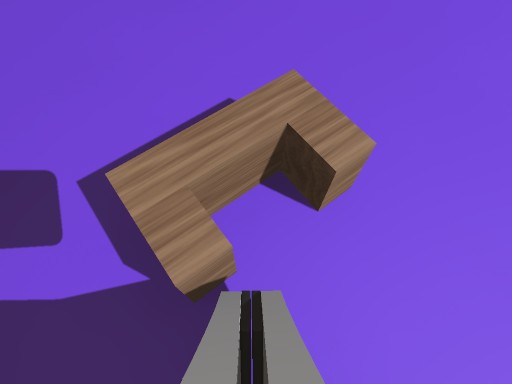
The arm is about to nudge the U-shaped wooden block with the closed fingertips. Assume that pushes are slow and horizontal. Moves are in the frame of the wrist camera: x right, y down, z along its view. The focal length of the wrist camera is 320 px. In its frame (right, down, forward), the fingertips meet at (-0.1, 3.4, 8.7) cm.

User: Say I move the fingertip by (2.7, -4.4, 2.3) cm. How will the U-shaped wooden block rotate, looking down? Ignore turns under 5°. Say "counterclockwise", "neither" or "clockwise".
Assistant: counterclockwise
